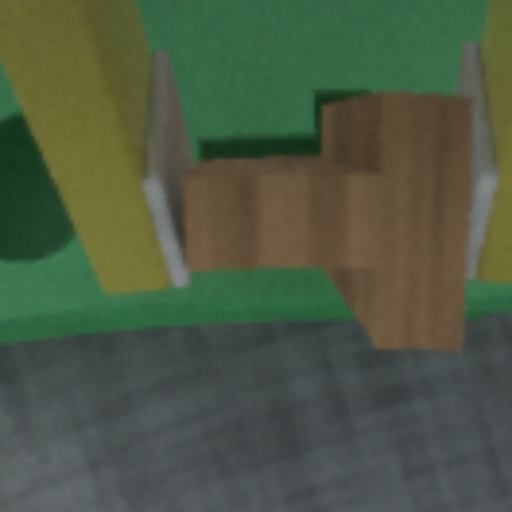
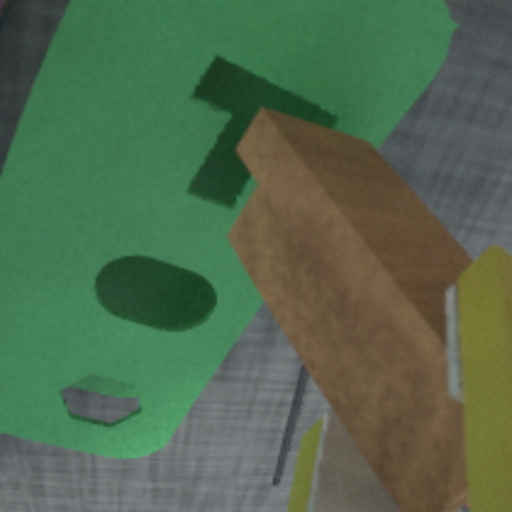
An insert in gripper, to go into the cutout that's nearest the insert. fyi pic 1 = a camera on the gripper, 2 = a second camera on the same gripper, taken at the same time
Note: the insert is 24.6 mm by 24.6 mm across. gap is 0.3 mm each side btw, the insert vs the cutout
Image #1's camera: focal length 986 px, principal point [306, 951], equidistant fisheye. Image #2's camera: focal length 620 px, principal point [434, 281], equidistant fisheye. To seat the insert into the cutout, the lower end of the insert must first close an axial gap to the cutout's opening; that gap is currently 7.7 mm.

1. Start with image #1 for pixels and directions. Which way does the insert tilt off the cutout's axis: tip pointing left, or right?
left
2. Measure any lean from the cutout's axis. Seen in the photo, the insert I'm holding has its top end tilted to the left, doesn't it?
No
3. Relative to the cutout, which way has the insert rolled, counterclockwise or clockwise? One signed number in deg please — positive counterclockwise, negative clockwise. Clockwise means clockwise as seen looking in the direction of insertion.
0
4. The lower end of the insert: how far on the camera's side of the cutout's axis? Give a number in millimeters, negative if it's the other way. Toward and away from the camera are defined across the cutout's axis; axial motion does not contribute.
6.6
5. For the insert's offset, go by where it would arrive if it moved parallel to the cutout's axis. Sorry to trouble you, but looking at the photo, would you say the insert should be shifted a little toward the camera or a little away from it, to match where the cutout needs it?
away
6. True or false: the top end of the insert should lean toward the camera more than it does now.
False
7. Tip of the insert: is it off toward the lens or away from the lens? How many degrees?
Away from the lens, 21°
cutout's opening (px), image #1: [287, 162]
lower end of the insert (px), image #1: [289, 186]
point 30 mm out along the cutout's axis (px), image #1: [288, 88]
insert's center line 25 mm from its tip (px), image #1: [302, 197]
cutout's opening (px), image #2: [243, 146]
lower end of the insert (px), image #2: [280, 184]
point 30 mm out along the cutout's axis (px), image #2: [259, 258]
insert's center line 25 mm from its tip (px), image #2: [356, 290]
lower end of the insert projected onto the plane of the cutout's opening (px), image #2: [275, 160]
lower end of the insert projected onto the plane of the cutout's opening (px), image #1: [289, 201]
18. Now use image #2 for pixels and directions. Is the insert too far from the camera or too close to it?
Too far from the camera, by 4.0 mm.
